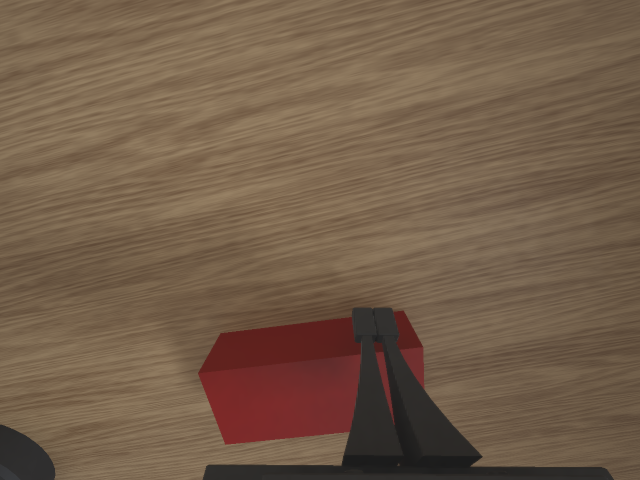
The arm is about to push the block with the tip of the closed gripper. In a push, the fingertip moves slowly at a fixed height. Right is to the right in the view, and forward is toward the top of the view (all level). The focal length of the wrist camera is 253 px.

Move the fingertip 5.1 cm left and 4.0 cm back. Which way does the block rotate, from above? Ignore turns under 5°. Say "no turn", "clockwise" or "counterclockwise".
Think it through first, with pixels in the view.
The push goes from (371, 311) to (272, 376).
In the view, it goes mostly left.
The center of mass is at (316, 376). Projected to the push's height, it's at (316, 389).
The push's line passes above the center of mass.
Pushing left, above the center of mass, turns it counterclockwise.
Answer: counterclockwise
